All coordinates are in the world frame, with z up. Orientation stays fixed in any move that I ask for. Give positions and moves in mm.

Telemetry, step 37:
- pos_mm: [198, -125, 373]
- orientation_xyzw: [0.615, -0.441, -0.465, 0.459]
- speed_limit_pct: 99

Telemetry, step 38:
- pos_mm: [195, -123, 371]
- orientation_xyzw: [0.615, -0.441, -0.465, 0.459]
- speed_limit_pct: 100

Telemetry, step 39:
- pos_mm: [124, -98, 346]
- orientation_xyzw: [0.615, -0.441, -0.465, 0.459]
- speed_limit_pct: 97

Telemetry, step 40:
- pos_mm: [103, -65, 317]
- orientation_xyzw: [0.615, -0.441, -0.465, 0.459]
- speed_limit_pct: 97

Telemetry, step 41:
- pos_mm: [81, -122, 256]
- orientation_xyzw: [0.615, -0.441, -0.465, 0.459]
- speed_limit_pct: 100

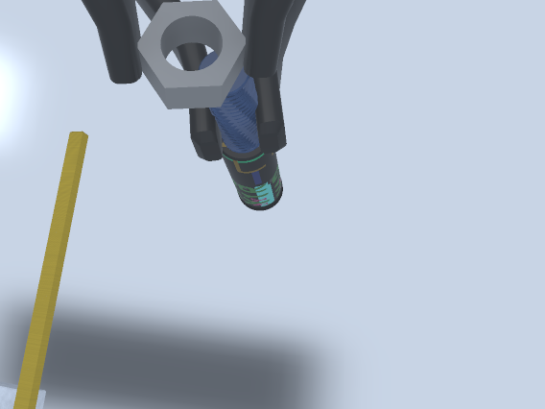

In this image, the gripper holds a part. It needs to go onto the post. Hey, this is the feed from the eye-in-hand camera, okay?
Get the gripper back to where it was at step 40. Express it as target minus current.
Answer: [22, 57, 61]
